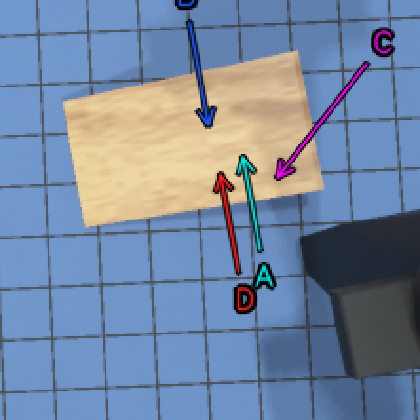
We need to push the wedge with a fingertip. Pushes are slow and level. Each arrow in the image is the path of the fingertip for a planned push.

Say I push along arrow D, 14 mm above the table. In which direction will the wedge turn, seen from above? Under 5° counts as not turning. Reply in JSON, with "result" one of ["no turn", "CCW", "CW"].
{"result": "no turn"}
